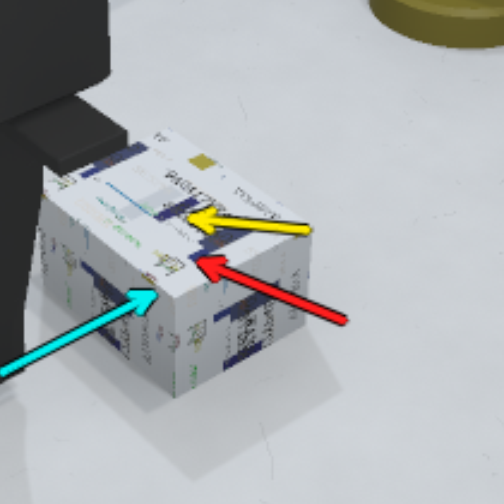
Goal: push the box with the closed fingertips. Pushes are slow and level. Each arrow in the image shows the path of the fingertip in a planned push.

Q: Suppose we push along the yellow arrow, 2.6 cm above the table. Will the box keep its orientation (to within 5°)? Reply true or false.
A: false
